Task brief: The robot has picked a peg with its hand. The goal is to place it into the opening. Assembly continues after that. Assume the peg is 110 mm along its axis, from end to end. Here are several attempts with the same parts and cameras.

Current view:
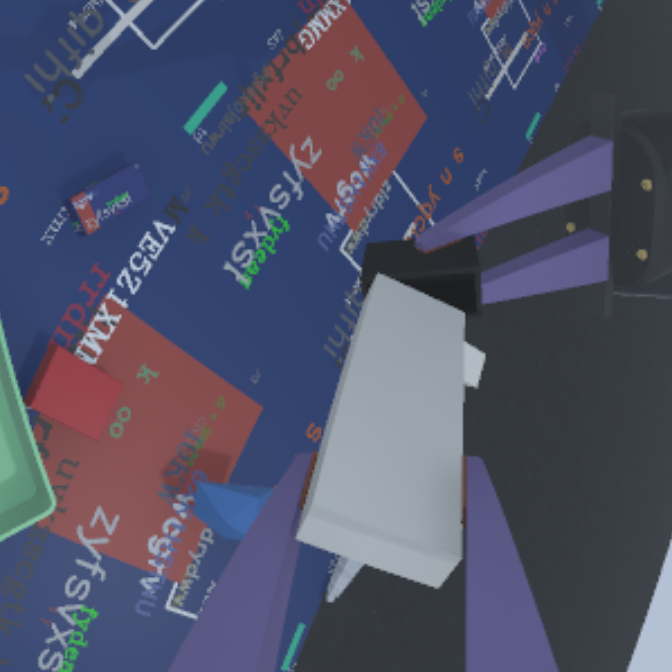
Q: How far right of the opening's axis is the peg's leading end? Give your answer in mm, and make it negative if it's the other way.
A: -3
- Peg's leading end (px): [414, 306]
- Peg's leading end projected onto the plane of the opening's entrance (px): [414, 298]
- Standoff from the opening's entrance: 6 mm

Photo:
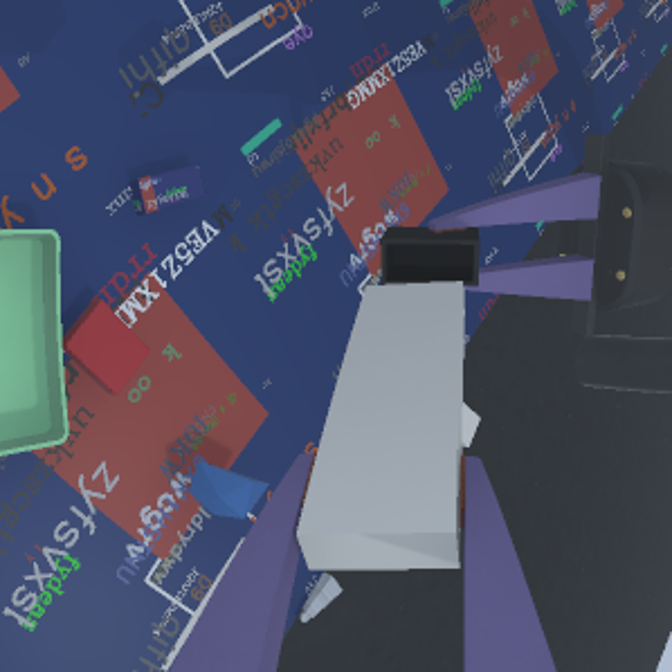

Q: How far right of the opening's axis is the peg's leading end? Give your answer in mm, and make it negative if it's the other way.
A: -2
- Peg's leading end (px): [415, 298]
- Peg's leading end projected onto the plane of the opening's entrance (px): [424, 262]

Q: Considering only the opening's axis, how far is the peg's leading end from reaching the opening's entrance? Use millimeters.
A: Hard to tell when looking along the axis: about 51 to 80 mm. A look from the side would settle it.
